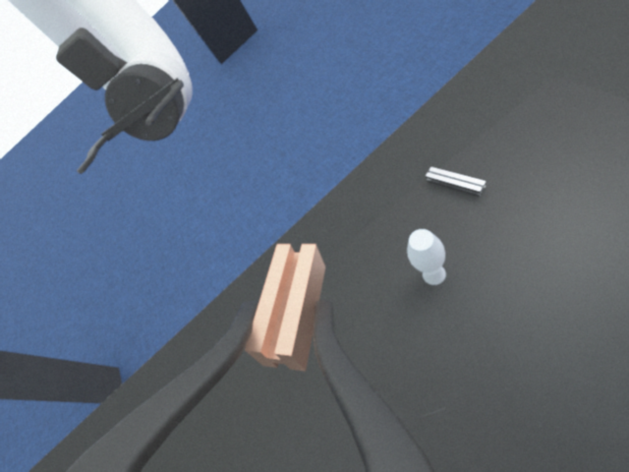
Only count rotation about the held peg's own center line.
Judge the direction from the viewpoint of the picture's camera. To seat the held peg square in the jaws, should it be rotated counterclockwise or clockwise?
Clockwise

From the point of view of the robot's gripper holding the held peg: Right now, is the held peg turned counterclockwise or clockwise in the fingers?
Counterclockwise
